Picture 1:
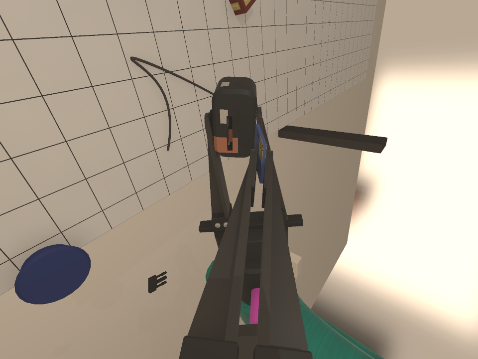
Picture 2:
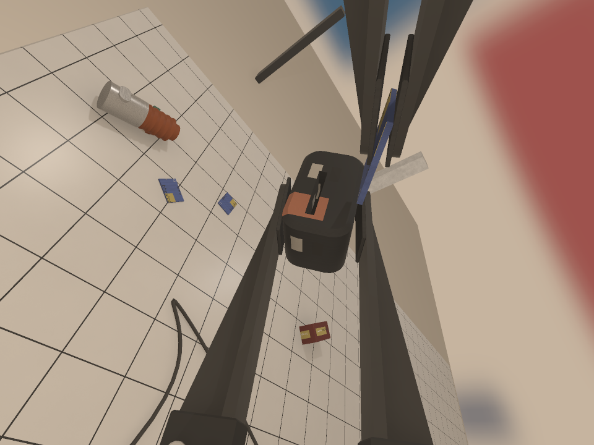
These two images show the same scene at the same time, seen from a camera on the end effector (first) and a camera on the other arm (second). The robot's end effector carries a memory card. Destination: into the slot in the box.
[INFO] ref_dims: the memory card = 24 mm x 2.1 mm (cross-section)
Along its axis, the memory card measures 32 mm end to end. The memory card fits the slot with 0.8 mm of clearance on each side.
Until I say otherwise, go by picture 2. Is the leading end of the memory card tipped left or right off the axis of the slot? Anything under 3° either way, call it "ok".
left
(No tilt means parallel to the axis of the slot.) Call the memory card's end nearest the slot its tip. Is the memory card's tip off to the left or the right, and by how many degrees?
The left, 6°
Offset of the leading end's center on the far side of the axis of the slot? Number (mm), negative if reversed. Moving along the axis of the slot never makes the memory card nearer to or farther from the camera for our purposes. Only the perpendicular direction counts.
-2
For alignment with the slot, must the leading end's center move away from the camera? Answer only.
yes
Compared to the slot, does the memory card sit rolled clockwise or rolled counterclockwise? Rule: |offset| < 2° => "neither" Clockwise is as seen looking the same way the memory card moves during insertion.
neither
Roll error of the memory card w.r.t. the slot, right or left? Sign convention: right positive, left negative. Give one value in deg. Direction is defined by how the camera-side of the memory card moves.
0
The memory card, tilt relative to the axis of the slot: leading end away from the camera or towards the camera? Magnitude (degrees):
towards, 5°
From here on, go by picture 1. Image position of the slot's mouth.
[229, 134]
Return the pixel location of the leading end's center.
[256, 141]
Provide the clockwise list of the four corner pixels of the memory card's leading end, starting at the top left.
[255, 123], [258, 123], [256, 157], [253, 157]
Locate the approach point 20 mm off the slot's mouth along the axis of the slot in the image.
[227, 149]
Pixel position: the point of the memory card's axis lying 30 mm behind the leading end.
[262, 163]
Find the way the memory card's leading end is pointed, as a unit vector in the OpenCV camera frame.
[-0.08, -0.55, 0.83]
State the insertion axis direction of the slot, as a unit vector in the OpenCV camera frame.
[0.03, -0.62, 0.78]
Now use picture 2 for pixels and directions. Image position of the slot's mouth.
[316, 191]
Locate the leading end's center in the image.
[363, 184]
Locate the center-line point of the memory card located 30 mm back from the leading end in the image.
[390, 110]
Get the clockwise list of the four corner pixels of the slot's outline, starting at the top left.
[319, 170], [327, 172], [314, 215], [304, 213]
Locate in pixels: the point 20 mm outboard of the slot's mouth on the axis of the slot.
[318, 152]
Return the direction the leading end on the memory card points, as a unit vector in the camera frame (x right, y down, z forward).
[-0.12, 0.66, 0.74]
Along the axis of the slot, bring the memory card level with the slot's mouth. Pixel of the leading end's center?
[359, 199]
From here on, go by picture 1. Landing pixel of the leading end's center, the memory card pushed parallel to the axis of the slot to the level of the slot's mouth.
[255, 135]
